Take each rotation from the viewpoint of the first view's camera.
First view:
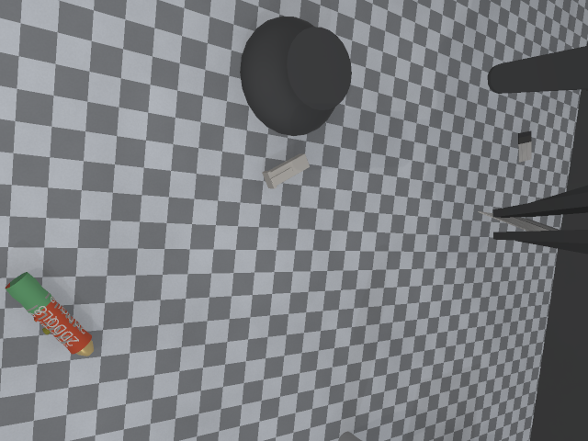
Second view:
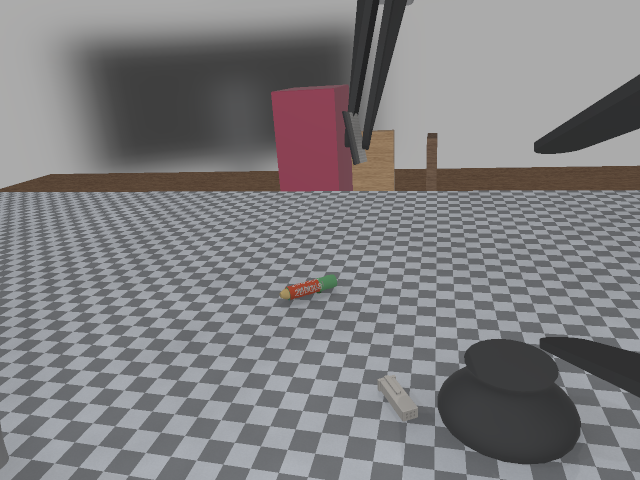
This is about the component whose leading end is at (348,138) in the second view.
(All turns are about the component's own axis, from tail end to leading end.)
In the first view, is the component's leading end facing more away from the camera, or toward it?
Away
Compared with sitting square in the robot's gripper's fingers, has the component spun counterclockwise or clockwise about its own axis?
Clockwise
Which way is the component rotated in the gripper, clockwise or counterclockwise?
Clockwise
